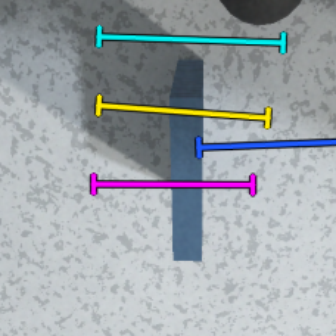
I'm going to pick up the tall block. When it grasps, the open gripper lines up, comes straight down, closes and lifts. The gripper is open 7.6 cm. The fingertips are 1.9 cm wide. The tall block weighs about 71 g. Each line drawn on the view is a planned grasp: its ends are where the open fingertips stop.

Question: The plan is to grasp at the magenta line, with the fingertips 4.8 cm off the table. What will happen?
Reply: It's held firmly, and lifts cleanly.
